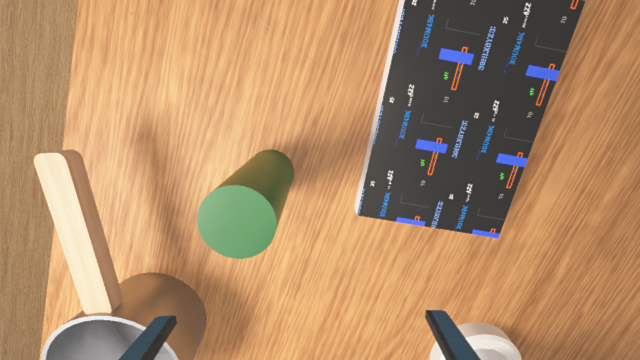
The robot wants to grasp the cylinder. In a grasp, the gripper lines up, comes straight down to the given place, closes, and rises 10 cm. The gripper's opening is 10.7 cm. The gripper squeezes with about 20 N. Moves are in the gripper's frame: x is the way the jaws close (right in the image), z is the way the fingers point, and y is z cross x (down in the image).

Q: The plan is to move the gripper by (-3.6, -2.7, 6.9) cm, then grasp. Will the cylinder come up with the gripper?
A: Yes.

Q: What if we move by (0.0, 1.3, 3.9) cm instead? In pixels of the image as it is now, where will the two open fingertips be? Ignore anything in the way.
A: (212, 288) and (399, 284)

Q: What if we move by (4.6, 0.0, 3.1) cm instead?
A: (289, 274) and (489, 270)

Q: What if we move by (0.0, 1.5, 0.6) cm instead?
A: (188, 336) and (417, 331)

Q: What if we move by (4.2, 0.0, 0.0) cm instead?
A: (274, 316) and (522, 311)

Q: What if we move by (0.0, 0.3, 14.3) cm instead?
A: (251, 207) and (369, 204)

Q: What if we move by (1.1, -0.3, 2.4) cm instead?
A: (219, 279) and (429, 274)
